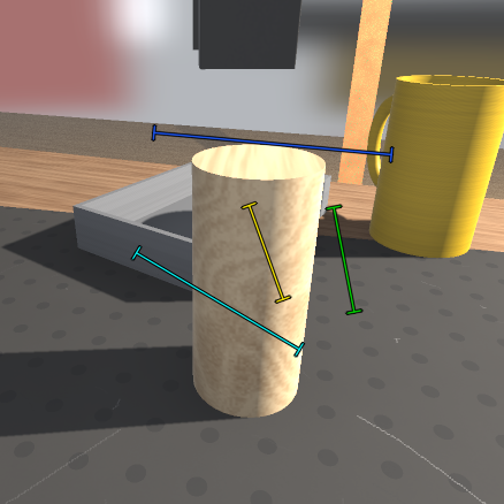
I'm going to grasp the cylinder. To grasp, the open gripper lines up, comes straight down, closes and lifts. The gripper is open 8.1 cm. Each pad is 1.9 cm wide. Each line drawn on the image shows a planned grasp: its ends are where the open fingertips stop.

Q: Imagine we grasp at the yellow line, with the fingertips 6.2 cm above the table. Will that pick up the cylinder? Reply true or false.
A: true
